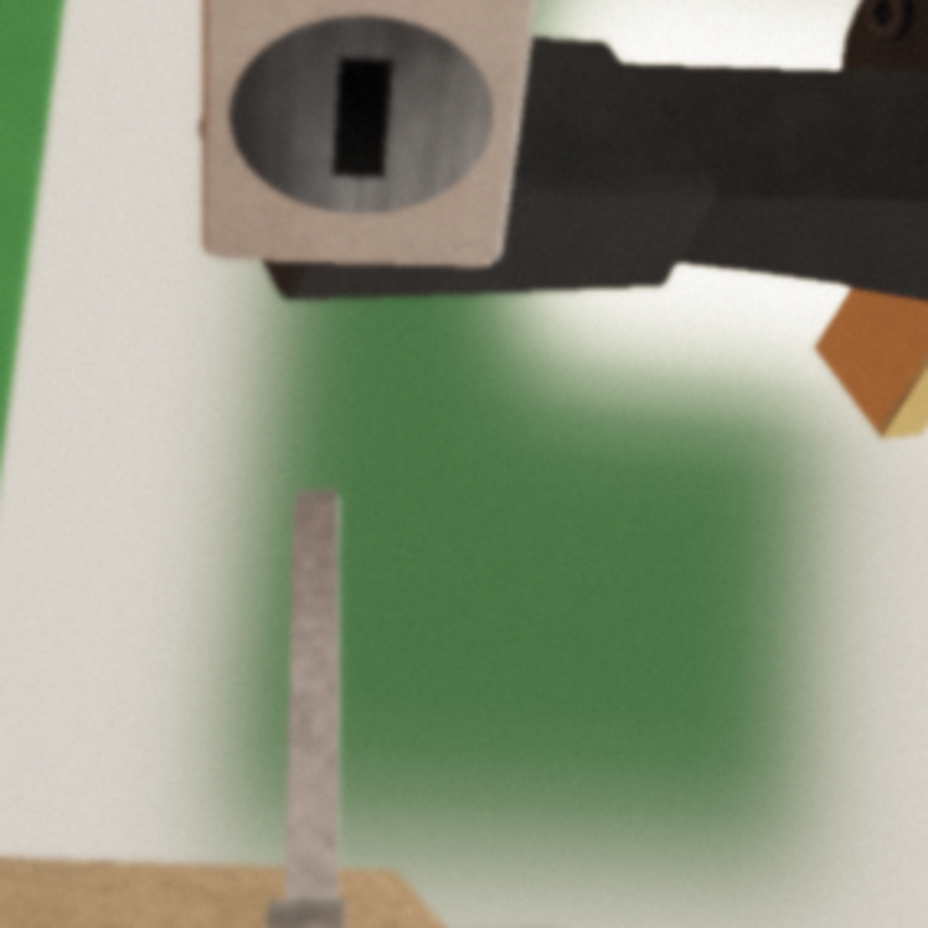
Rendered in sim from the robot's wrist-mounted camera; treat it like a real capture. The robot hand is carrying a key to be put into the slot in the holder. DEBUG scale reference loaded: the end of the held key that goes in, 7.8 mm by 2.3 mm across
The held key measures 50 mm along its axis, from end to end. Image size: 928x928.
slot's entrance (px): (362, 118)
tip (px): (317, 502)
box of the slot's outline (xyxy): [331, 56, 394, 177]
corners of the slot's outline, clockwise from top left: (338, 56), (394, 58), (384, 177), (331, 176)
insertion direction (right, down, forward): [-0.06, -0.64, 0.77]
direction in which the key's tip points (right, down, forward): [-0.06, -0.64, 0.76]
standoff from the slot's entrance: 5.5 mm
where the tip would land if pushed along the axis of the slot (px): (318, 427)
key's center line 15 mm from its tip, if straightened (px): (313, 736)
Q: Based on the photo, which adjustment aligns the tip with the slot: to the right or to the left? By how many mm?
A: 2.3 mm right
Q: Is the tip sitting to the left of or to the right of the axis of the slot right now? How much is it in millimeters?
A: 2.3 mm left
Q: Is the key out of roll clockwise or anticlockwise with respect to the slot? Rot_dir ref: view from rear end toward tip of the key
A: anticlockwise
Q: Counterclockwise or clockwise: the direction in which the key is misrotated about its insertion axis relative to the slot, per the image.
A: counterclockwise
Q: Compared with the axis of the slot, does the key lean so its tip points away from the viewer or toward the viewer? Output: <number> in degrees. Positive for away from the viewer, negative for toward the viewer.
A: 0
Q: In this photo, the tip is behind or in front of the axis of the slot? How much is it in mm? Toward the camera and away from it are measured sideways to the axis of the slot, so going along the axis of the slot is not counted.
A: 24.7 mm behind
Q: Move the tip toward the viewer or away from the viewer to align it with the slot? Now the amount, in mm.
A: 24.7 mm toward
